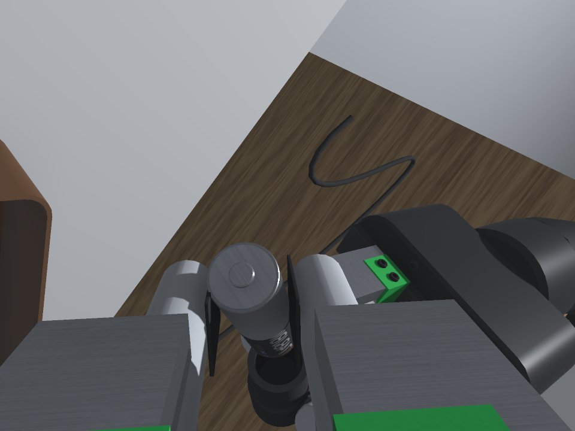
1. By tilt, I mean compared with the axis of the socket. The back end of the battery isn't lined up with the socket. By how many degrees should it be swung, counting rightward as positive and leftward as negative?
+5°
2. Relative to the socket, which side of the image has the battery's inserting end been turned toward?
Right
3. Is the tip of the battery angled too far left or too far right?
Too far right
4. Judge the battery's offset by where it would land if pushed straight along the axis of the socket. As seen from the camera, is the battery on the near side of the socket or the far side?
far
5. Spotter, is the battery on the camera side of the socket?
No
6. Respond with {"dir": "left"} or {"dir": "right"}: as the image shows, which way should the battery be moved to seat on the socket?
{"dir": "right"}
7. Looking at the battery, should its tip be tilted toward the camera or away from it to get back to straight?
toward
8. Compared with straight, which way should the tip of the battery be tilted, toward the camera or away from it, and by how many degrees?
Toward the camera, 9°
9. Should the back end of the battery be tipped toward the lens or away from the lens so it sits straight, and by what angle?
Away from the lens, 9°
